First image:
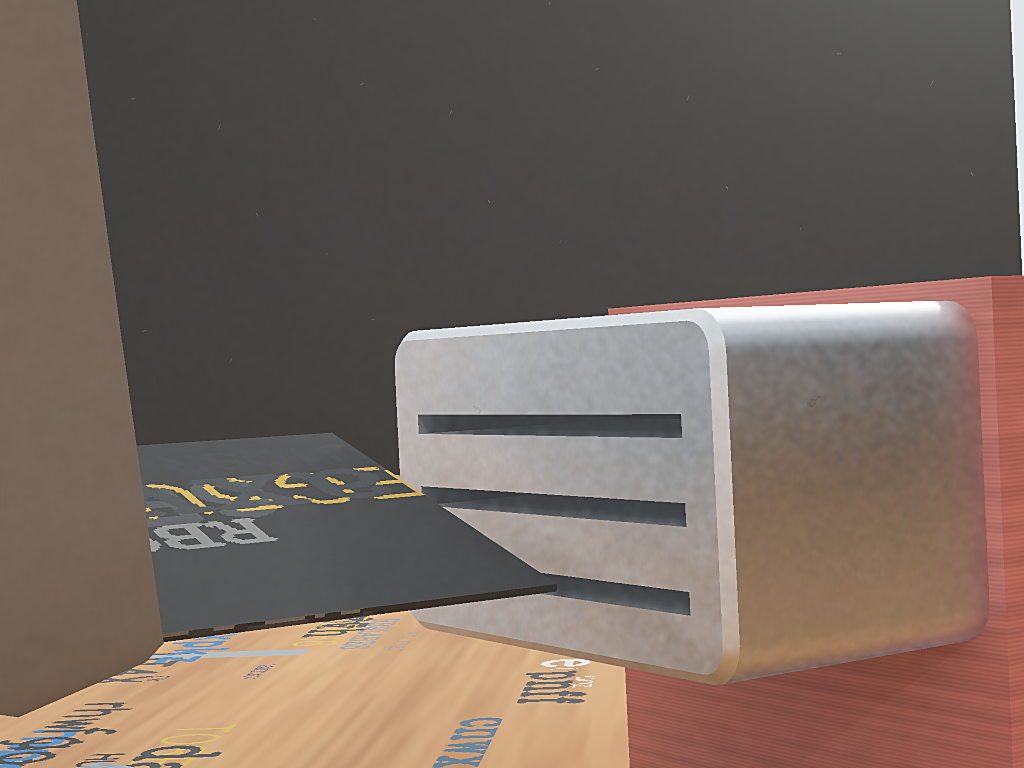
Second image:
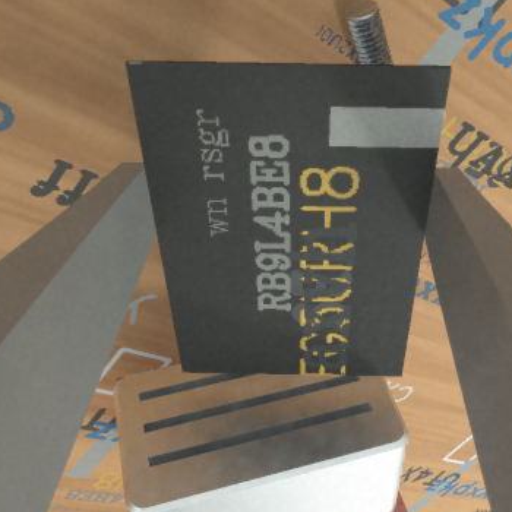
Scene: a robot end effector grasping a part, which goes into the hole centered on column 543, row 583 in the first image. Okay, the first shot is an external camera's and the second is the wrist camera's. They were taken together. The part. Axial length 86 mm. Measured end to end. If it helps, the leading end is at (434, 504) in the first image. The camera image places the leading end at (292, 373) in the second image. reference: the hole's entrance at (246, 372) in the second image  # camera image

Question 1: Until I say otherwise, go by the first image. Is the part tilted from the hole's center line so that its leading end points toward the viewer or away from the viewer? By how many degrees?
0 degrees
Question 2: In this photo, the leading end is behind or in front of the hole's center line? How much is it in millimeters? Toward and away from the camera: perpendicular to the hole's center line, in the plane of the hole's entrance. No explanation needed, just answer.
Behind, 9 mm
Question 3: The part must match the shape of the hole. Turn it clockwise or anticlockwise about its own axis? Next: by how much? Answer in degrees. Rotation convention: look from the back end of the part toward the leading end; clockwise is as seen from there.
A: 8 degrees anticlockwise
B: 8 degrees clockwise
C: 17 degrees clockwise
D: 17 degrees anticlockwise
D
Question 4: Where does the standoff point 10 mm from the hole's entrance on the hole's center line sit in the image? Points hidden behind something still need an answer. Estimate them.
(471, 592)
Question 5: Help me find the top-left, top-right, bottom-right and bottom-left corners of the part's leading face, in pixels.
(338, 435), (551, 579), (550, 586), (337, 442)
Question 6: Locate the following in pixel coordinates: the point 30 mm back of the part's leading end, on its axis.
(201, 525)
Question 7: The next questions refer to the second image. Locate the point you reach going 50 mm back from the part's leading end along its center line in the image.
(290, 224)
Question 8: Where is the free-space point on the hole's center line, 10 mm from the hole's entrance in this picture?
(244, 348)
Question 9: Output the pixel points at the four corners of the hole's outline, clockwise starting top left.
(138, 393), (345, 345), (348, 352), (139, 401)
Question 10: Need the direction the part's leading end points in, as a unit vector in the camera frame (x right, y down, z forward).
[-0.01, 0.73, 0.68]
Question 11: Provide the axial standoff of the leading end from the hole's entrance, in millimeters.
9 mm
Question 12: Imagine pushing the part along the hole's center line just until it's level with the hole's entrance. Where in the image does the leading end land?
(292, 393)
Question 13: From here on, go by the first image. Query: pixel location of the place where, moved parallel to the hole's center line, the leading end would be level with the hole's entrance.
(495, 498)
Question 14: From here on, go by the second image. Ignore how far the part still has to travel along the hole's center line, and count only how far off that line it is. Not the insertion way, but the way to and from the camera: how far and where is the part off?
8 mm too close to the camera
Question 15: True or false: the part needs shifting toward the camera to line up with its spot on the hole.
False
